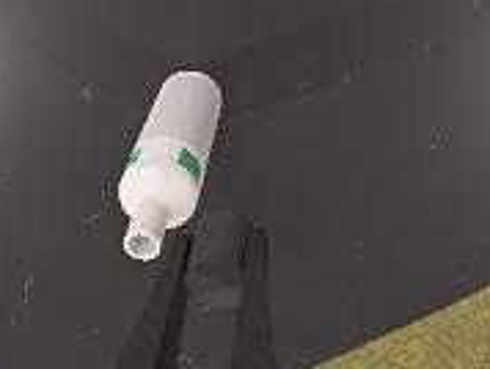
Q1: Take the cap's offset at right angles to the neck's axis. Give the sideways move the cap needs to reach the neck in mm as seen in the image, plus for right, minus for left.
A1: -24.1 mm
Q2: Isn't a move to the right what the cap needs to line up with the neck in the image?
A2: No
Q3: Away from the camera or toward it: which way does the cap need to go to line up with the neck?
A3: away
